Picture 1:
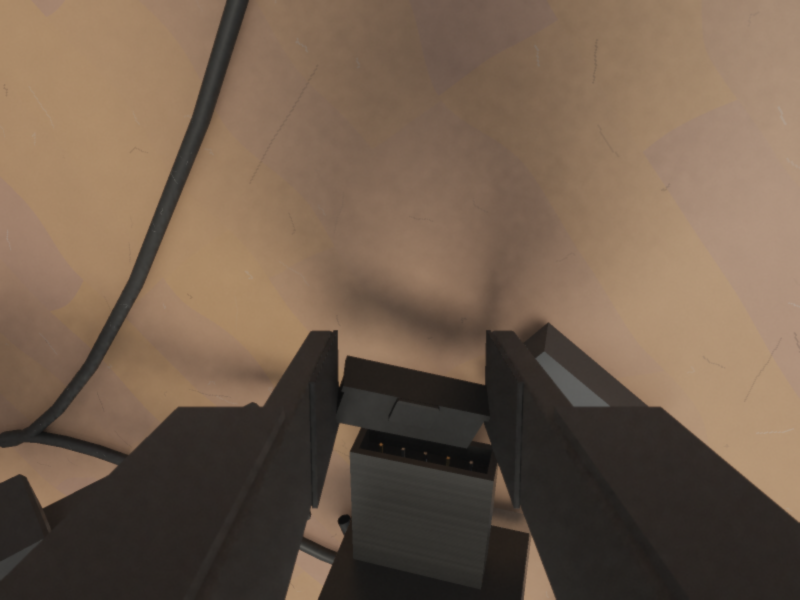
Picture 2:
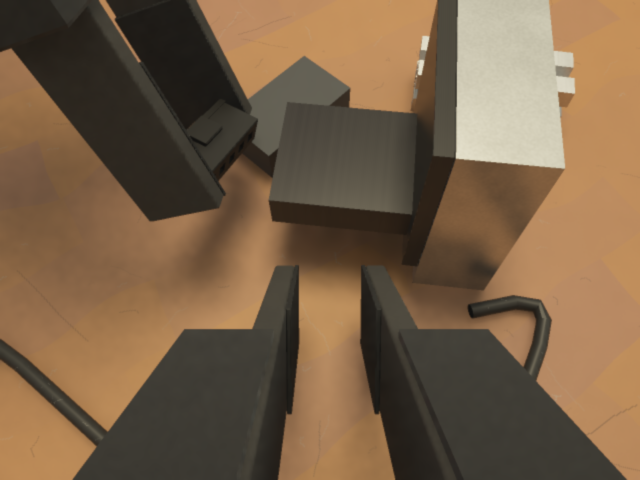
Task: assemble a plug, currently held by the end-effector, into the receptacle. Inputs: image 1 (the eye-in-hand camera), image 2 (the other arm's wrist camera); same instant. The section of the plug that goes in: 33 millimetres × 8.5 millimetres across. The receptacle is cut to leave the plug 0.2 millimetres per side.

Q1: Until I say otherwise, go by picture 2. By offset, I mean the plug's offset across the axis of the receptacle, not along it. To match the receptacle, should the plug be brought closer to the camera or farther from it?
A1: Farther

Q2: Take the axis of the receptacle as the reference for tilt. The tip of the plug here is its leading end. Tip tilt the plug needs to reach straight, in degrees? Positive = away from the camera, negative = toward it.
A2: +4°

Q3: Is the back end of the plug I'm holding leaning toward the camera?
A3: No.

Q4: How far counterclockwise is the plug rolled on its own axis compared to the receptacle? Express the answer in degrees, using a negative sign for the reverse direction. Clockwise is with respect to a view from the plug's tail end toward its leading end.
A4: 15

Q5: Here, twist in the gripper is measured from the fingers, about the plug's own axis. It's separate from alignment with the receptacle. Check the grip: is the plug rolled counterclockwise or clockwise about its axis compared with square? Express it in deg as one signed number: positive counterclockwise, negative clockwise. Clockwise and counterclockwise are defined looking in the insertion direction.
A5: -2
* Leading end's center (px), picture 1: x=401, y=421
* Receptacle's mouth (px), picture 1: x=425, y=449
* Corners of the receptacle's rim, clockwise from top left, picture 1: x=369, y=425, x=492, y=449, x=487, y=474, x=358, y=448
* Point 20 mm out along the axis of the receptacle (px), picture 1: x=428, y=387
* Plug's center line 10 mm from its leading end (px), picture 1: x=413, y=396
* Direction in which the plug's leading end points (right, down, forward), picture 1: [-0.28, 0.69, 0.67]
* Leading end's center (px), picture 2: x=232, y=157
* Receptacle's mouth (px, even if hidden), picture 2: x=279, y=160
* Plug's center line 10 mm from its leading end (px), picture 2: x=203, y=143
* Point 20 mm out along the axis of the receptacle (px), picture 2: x=217, y=154
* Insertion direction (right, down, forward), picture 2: [0.99, 0.10, -0.06]
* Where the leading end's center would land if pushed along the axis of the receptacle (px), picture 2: x=275, y=161
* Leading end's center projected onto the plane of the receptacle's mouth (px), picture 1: x=400, y=462

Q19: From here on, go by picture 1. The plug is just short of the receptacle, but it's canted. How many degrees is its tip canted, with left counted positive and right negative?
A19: +16°
